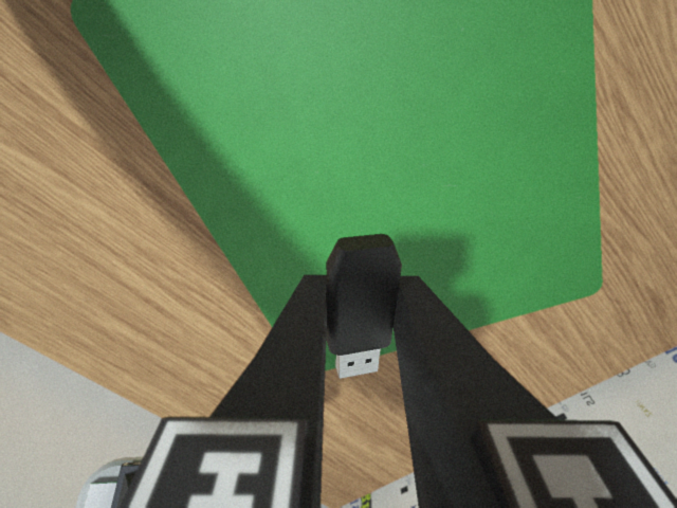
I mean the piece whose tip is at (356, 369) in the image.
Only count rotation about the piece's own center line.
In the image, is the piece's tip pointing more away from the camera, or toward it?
away
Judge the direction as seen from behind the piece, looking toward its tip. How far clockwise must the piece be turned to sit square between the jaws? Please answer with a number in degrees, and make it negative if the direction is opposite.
+13
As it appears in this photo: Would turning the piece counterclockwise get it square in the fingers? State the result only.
no
